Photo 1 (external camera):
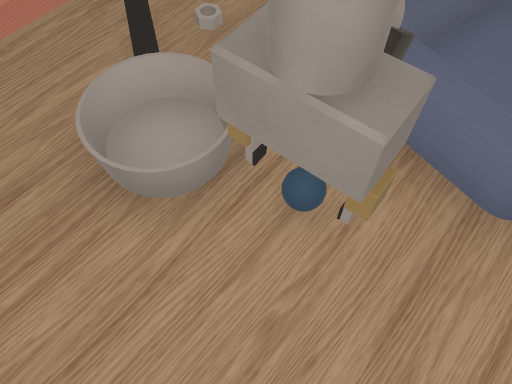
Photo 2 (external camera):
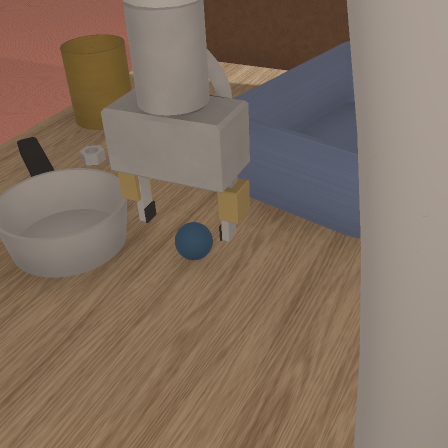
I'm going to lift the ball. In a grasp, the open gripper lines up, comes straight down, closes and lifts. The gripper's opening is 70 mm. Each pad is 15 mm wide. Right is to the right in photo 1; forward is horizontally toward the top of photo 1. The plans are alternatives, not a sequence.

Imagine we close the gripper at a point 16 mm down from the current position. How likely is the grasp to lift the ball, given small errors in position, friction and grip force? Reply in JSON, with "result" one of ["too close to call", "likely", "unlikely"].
{"result": "unlikely"}

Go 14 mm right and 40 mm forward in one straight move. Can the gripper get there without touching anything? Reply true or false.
true

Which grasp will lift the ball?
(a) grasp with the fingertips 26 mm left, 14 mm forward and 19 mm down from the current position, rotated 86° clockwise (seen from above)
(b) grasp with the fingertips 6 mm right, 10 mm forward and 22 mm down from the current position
(b)

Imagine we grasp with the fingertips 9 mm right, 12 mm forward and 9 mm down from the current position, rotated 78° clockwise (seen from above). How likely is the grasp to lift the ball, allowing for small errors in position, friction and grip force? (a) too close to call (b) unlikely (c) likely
b

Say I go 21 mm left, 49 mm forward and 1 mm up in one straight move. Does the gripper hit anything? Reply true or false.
true

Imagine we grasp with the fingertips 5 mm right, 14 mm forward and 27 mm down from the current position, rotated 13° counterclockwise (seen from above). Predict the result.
It's held firmly, and lifts cleanly.
